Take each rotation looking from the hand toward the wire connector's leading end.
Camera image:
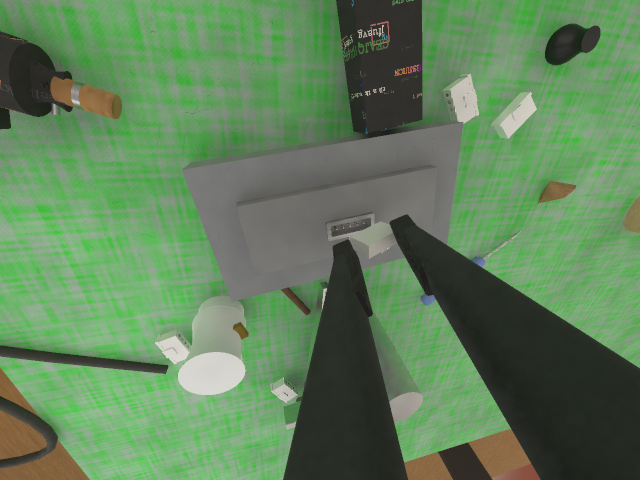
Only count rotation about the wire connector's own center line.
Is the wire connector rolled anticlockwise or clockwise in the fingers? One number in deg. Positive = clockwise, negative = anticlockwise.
+26

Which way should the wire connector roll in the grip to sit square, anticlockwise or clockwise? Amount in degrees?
26° anticlockwise
